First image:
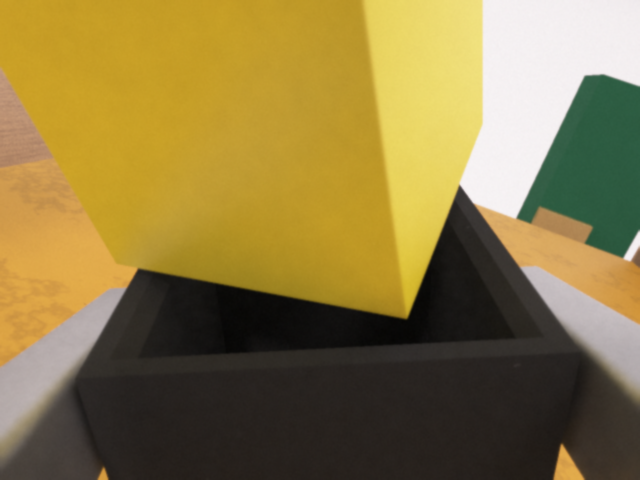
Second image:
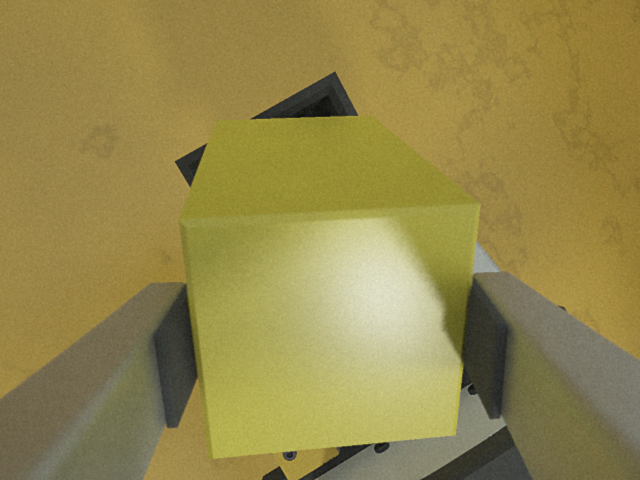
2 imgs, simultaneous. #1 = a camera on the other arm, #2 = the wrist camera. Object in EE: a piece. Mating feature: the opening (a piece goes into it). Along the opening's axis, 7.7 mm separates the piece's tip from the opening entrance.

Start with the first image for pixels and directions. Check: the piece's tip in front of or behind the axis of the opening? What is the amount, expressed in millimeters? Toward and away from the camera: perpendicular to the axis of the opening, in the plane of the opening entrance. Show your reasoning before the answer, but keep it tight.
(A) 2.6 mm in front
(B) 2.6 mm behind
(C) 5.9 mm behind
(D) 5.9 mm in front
Tip at x=312, y=194, opening at x=321, y=247
Gap along the axis ≈ 7.7 mm
Pushed straight in, it lands at x=315, y=240
Its miss has a component of 7.6 px away from the viewer
Scale that way ≈ 2.98 px/mm
Offset = 7.6 / 2.98 = 2.6 mm
So: B
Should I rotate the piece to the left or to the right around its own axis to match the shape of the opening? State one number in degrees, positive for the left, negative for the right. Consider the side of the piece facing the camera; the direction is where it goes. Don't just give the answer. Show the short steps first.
Across its tip, its midline runs from x=205, y=184 to x=445, y=206
Matched to the opening, that would run from x=184, y=218 to x=445, y=169
So it's rolled about 27° to the left
So: -27
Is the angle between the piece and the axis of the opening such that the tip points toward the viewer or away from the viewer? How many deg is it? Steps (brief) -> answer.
If it were straight, the piece would be seen about 68° from end-on
It's seen about 57° from end-on
Its back end leans 68 - 57 = 11° toward the viewer, so its tip points away from the viewer
So: away, 11 degrees
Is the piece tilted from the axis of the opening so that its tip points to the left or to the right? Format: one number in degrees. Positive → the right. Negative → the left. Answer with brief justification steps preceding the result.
Tip at x=312, y=194
20 mm back along its center line: x=280, y=65
If it were straight, that would be at x=304, y=53
The difference has a component of 23.7 px to the left
At about 7.77 px/mm, that's 23.7 / 7.77 = 3.1 mm
Its back end leans asin(3.1 / 20) = 9° that way, so its tip points to the right
So: 9
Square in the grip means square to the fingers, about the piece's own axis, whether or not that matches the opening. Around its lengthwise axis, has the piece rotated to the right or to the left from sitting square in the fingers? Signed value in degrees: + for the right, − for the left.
-1
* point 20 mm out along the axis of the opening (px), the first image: x=314, y=116
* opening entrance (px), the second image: x=301, y=196
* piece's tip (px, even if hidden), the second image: x=296, y=191
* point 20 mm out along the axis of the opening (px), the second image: x=309, y=199
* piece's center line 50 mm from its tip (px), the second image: x=315, y=266
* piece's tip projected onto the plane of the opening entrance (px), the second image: x=294, y=190
